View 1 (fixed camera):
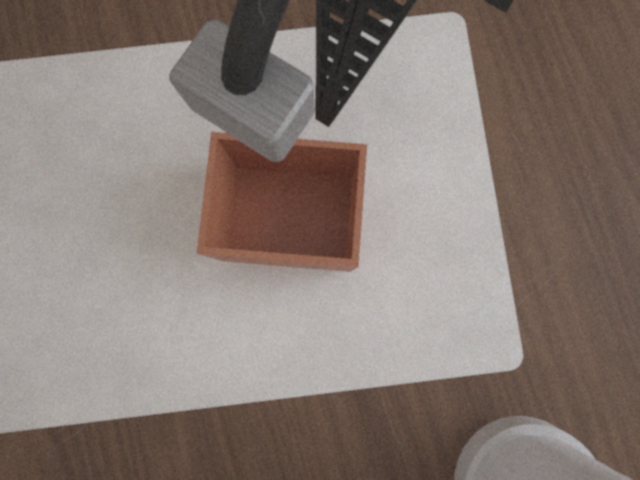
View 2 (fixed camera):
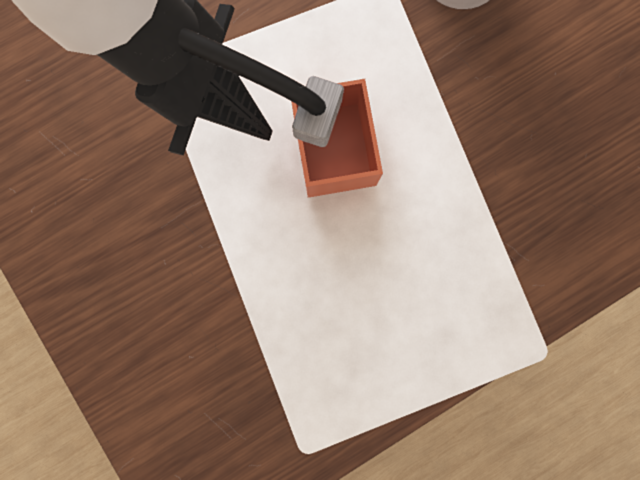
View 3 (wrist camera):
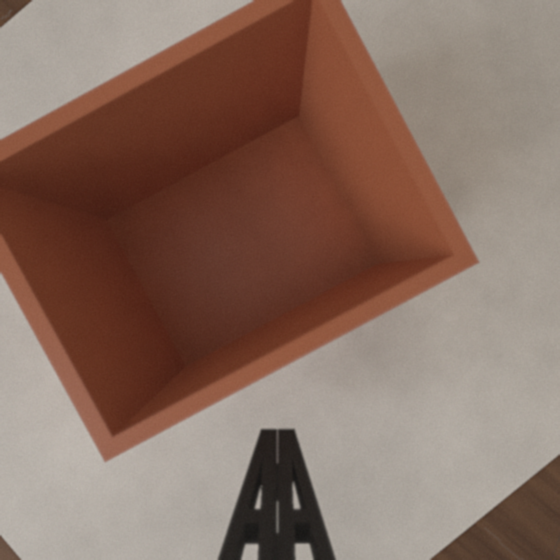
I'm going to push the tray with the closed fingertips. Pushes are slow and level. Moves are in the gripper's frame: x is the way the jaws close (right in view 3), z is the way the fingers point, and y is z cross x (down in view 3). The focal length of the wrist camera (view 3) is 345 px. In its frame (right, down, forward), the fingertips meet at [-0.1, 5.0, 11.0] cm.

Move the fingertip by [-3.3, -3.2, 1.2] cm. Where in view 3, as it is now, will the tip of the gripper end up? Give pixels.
[174, 331]

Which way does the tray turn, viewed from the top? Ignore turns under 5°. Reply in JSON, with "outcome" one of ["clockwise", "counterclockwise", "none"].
{"outcome": "clockwise"}
